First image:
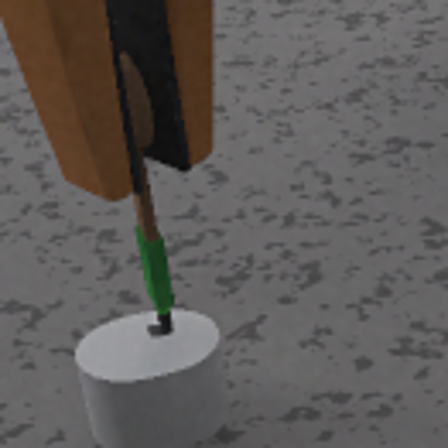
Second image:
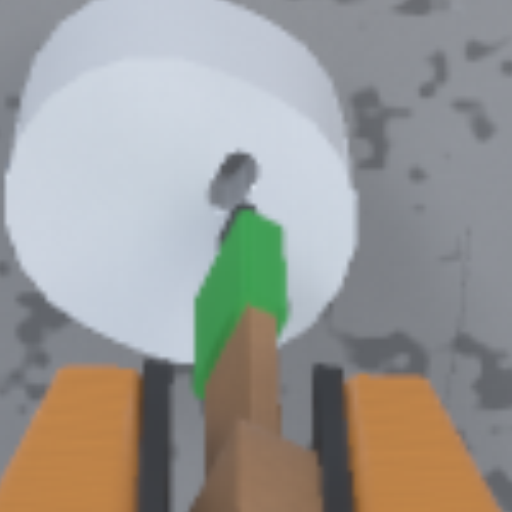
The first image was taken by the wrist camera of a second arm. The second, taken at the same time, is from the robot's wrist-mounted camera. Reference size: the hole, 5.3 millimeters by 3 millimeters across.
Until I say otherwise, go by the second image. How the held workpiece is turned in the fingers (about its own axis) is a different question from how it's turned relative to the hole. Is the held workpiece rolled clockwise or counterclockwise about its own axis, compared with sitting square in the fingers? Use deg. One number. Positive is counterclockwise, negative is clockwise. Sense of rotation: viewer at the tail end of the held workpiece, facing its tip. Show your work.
Across its tip, its midline runs from (225, 221) to (251, 233)
Square in the fingers, that would run from (224, 226) to (253, 227)
So it's rolled about 25° clockwise
Answer: -25
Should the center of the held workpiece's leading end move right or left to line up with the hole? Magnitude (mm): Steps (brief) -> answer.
Tip at (238, 227), hole at (233, 182)
Gap along the axis ≈ 1.4 mm
Pushed straight in, it lands at (238, 220)
Its miss has a component of 4.1 px right
Scale that way ≈ 12.61 px/mm
Offset = 4.1 / 12.61 = 0.3 mm
Answer: 0.3 mm left
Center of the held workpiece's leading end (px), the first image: (166, 329)
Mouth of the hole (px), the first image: (155, 330)
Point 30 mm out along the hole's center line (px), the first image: (130, 192)
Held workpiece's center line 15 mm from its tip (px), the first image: (154, 262)
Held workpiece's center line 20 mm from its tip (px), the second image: (240, 344)
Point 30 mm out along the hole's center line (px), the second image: (237, 360)
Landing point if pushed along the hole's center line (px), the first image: (167, 334)
